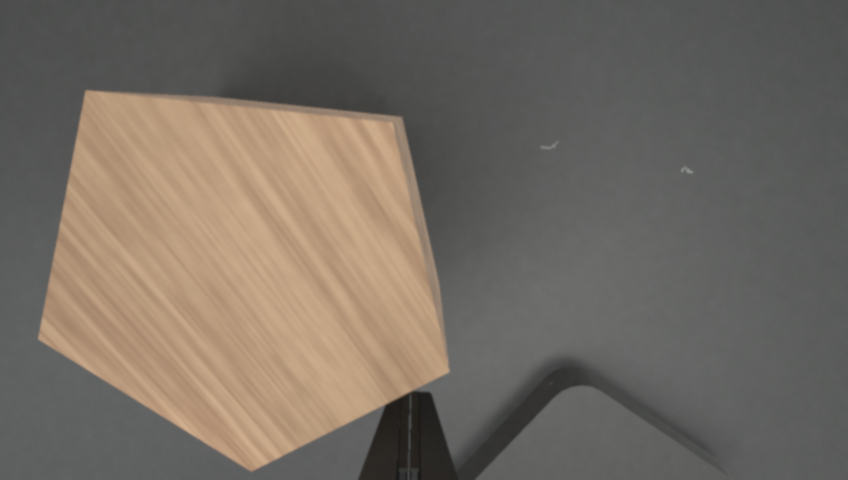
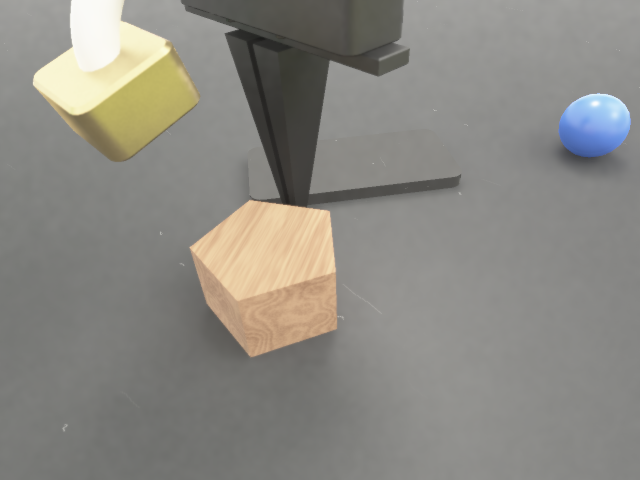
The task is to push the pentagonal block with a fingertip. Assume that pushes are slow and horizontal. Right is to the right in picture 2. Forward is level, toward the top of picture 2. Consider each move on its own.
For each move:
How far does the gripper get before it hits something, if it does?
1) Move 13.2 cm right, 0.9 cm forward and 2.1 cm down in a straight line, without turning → About 10.1 cm
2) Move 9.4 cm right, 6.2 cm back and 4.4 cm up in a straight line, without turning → All the way
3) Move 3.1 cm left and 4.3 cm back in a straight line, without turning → About 0.9 cm
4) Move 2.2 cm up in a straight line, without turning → All the way
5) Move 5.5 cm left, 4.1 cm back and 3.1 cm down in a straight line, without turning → About 1.0 cm
